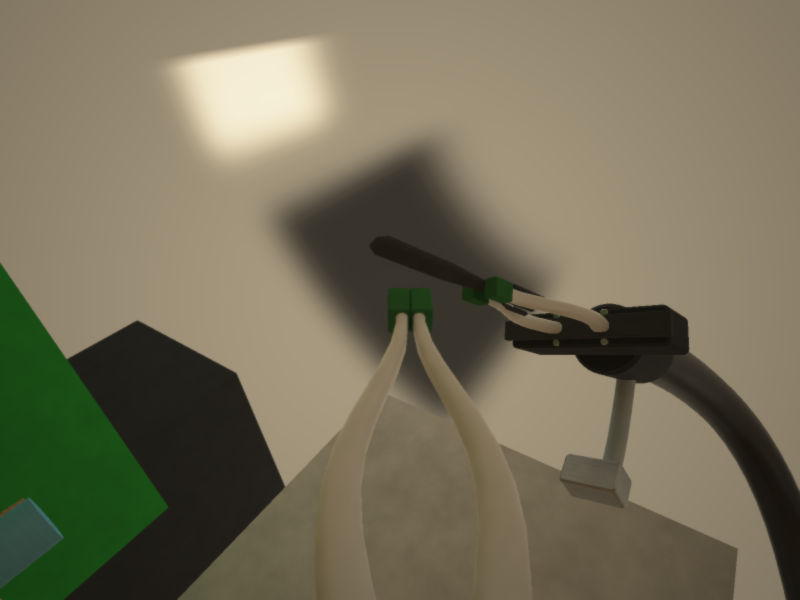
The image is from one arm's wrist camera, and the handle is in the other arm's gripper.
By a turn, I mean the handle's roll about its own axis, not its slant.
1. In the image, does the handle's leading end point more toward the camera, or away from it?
Toward

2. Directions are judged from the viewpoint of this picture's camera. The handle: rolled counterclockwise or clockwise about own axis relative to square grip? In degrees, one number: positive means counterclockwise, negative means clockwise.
26
